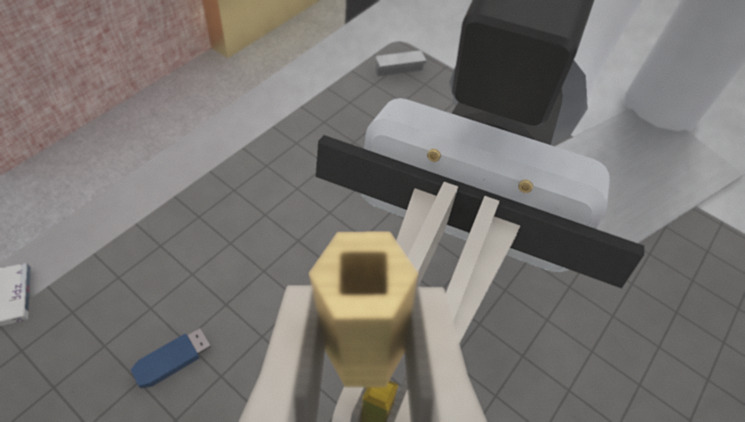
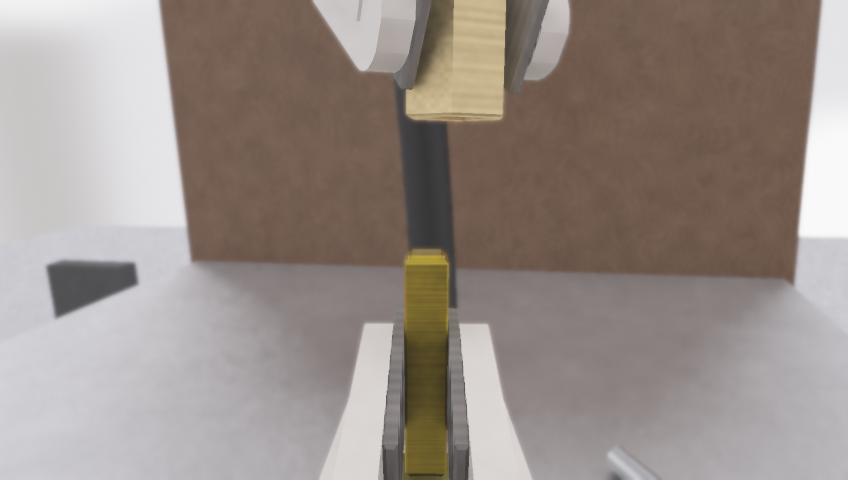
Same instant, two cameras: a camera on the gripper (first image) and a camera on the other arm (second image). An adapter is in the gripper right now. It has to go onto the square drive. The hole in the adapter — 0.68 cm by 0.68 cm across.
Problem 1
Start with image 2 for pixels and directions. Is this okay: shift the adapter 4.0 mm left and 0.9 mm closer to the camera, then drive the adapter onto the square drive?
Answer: No. Tilt the adapter's back end 4° closer to the camera, pivoting on its leading end. Twist it 24° clockwise, as seen from its back end. Then make that move, and slide it straight on.
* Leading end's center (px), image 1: (365, 353)
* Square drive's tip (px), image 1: (380, 389)
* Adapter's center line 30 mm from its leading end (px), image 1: (363, 287)
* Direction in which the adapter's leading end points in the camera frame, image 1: [0.00, 0.54, 0.84]
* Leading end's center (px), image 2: (455, 118)
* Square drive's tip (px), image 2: (426, 252)
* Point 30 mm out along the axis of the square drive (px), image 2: (427, 37)
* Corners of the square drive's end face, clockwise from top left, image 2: (409, 248), (444, 248), (445, 256), (408, 256)
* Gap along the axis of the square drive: 19.2 mm
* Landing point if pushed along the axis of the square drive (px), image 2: (453, 251)
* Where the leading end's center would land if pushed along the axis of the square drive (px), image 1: (362, 385)
